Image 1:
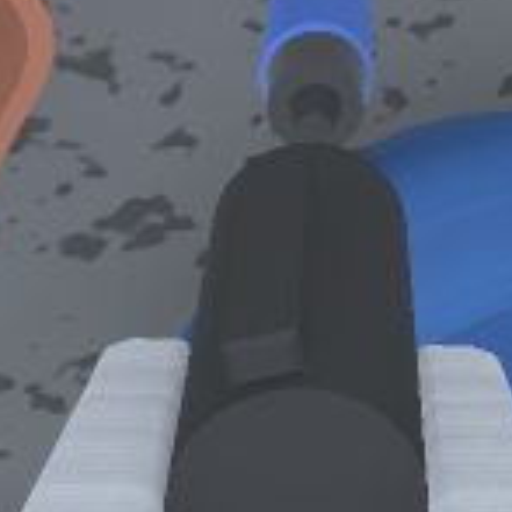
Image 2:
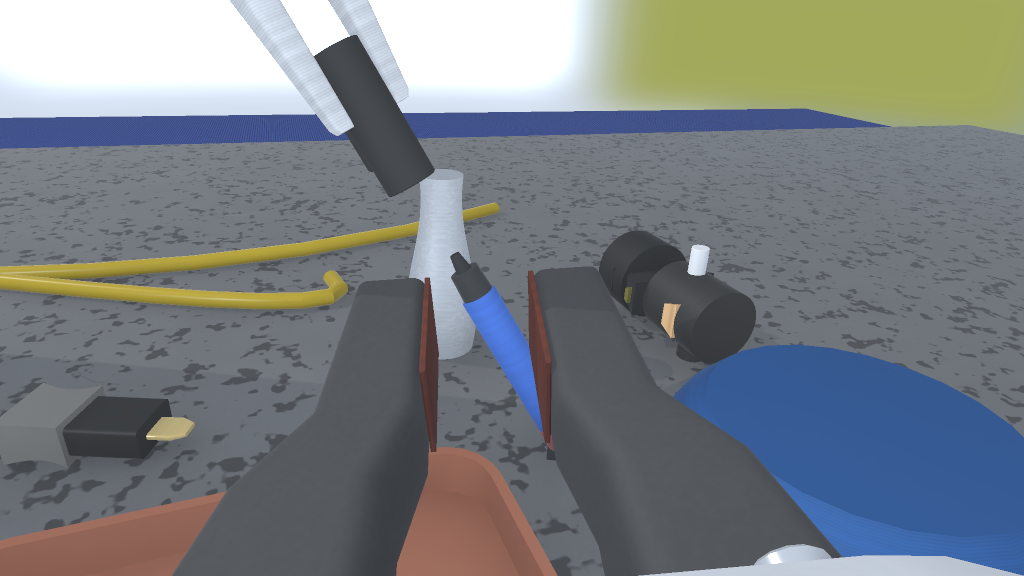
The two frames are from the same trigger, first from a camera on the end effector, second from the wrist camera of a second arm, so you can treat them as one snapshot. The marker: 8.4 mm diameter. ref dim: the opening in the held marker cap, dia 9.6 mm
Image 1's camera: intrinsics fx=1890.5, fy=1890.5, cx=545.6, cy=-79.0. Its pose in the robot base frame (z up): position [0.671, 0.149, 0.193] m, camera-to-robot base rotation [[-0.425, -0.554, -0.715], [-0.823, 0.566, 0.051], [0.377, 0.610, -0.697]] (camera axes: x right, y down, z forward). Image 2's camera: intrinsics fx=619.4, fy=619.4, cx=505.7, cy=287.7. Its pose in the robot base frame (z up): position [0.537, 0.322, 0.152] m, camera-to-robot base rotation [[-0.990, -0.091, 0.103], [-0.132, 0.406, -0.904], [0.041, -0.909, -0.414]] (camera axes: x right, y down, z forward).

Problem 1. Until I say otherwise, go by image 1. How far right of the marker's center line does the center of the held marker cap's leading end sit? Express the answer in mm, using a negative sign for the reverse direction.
0.0
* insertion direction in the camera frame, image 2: [0.48, 0.83, 0.30]
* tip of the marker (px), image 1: (314, 128)
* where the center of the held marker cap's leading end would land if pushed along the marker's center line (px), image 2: (454, 254)
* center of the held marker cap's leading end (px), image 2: (412, 183)
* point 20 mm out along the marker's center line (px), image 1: (309, 231)
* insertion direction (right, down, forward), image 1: [-0.10, -0.24, 0.97]
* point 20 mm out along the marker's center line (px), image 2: (412, 184)
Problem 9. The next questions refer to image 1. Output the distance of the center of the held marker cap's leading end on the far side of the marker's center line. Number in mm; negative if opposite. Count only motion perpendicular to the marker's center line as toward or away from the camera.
0.0
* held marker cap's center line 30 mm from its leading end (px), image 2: (342, 67)
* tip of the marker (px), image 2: (454, 254)
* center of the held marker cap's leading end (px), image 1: (309, 232)
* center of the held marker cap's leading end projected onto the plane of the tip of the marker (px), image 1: (314, 128)
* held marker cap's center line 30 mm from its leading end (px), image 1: (299, 463)
